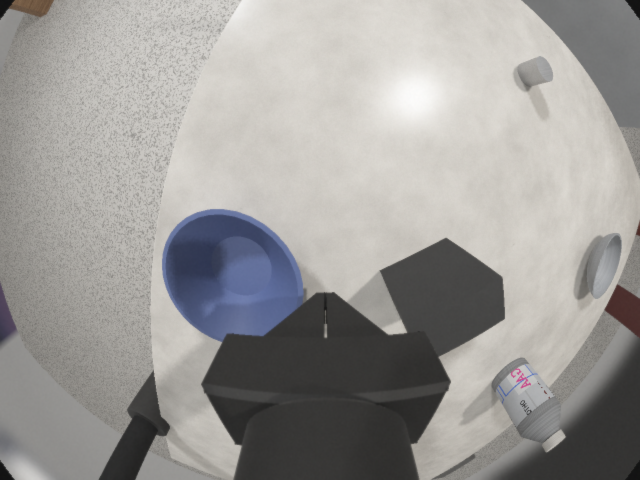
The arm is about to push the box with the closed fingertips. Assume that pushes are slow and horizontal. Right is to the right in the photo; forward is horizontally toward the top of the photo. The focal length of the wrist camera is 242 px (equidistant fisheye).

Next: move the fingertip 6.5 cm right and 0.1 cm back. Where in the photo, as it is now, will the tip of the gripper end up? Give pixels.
[423, 298]

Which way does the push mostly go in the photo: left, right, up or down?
right

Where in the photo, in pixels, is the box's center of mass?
[438, 293]

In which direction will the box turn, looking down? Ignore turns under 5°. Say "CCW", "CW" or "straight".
straight

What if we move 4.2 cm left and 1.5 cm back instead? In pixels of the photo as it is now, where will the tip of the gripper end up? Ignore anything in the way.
[262, 317]

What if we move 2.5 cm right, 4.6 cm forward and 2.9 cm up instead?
[380, 246]

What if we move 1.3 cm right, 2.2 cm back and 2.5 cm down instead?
[342, 306]

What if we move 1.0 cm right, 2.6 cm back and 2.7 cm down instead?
[337, 310]
